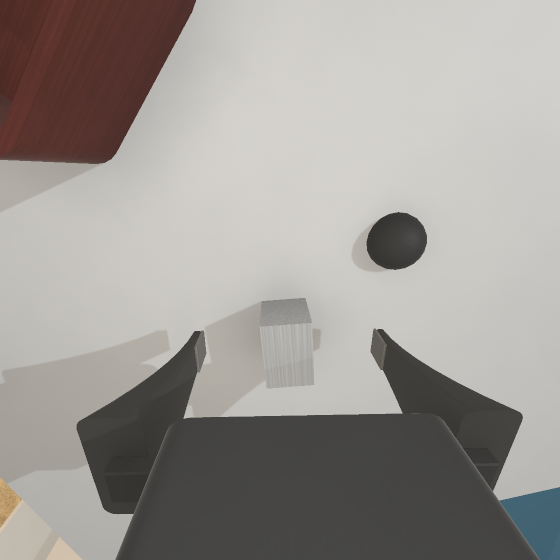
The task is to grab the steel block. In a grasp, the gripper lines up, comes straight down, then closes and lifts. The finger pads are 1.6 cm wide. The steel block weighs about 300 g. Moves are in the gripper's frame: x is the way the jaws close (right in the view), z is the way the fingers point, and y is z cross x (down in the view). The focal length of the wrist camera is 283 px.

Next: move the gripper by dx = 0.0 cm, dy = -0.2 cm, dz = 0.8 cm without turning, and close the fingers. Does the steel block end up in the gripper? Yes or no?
Yes

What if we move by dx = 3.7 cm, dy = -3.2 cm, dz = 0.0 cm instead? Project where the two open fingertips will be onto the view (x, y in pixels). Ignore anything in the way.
[270, 289] and [446, 288]

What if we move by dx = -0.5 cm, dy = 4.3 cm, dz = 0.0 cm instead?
[203, 401] and [355, 398]

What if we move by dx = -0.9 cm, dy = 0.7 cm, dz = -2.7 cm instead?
[176, 385] and [371, 382]
